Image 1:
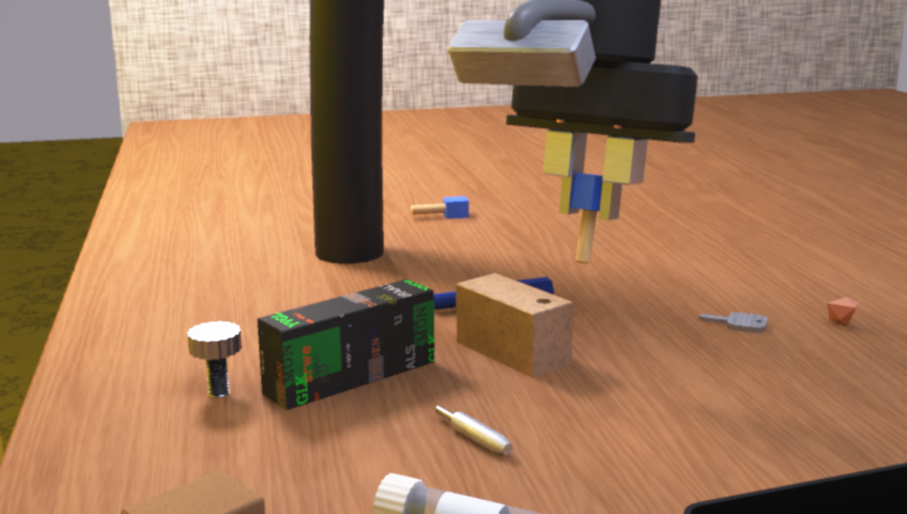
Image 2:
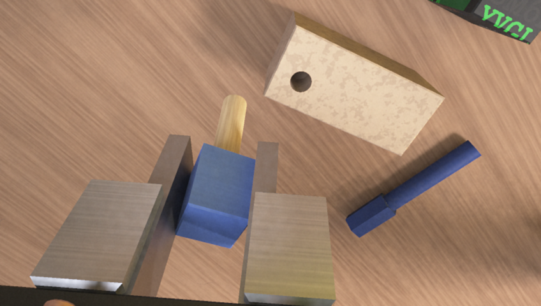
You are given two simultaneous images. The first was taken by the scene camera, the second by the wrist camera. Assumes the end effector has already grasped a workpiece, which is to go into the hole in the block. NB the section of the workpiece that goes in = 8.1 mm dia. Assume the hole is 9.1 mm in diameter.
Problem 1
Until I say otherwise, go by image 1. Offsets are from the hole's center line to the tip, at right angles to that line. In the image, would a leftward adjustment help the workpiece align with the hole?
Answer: Yes
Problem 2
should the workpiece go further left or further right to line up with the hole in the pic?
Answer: further left
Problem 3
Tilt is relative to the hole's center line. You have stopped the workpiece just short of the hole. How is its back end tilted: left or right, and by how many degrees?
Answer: Right, 7°
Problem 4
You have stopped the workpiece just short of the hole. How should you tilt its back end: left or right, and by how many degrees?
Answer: Left, 7°
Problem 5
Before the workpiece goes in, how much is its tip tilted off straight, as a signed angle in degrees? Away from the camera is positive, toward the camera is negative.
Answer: -15°
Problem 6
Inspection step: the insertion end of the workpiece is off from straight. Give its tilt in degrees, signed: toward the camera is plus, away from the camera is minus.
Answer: 15°
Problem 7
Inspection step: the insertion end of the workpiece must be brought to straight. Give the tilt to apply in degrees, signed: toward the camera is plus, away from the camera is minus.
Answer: -15°
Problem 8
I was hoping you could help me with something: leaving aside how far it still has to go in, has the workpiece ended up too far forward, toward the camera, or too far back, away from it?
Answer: forward
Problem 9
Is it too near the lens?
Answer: Yes
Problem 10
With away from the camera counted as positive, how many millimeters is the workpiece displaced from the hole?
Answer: -10 mm
